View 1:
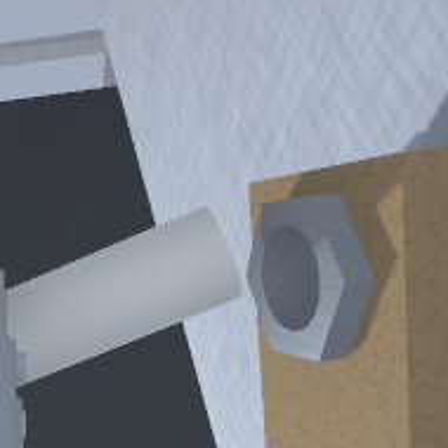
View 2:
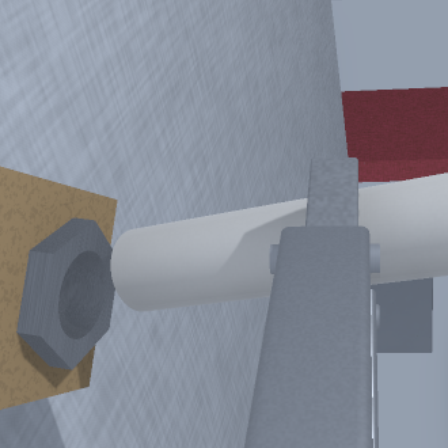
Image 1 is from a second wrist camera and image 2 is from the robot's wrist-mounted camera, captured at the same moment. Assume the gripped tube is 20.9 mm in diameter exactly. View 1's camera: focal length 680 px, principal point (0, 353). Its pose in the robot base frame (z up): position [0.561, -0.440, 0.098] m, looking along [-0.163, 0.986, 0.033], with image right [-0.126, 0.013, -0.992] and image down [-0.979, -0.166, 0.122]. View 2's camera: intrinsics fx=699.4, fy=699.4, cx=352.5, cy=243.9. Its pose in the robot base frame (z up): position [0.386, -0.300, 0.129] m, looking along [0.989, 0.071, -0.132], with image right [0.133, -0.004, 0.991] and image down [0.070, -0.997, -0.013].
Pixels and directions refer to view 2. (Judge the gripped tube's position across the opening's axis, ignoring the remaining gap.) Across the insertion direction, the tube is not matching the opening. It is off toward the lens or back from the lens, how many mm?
Back from the lens, 6.3 mm.
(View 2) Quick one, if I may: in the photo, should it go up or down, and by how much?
Down, 7.9 mm
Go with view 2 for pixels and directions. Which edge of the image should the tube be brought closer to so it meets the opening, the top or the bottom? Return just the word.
bottom
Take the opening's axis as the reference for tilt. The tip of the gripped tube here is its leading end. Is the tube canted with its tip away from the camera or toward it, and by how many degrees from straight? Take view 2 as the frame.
Tip away from the camera, 17.3°
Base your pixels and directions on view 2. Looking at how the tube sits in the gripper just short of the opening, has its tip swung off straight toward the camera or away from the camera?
Its tip has swung 17.3° away from the camera.
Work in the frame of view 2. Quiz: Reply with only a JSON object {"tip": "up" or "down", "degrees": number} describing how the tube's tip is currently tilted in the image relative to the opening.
{"tip": "down", "degrees": 12.5}
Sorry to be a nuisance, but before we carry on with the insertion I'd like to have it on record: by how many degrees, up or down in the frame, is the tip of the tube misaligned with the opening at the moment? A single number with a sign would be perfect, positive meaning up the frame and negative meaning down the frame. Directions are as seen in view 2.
-12.5°
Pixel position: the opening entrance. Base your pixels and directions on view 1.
(288, 278)
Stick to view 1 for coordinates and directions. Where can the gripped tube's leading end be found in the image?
(221, 252)
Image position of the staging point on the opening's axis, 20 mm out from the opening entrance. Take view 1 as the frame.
(194, 292)
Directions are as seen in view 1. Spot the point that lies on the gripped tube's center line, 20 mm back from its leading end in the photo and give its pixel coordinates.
(131, 289)
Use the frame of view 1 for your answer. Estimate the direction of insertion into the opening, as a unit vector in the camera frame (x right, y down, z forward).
[0.98, -0.14, 0.10]
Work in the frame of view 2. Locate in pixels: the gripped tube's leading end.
(140, 270)
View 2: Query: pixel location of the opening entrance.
(83, 294)
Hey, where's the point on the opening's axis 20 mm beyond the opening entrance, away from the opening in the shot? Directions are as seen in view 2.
(161, 306)
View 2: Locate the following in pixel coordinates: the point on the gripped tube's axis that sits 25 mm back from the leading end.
(224, 257)
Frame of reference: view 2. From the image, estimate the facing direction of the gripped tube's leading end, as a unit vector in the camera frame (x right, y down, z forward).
[-0.91, 0.13, 0.40]
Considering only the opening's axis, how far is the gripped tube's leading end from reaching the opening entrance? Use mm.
10.4 mm
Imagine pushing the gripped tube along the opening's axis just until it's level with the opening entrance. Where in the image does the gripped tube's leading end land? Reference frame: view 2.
(102, 264)
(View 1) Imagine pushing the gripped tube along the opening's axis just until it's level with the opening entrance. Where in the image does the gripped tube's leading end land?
(267, 246)
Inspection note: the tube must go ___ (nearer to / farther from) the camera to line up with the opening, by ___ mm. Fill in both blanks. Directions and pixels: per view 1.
Nearer to, 7.0 mm
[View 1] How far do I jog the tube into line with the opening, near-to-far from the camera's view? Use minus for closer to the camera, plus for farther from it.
-7.0 mm
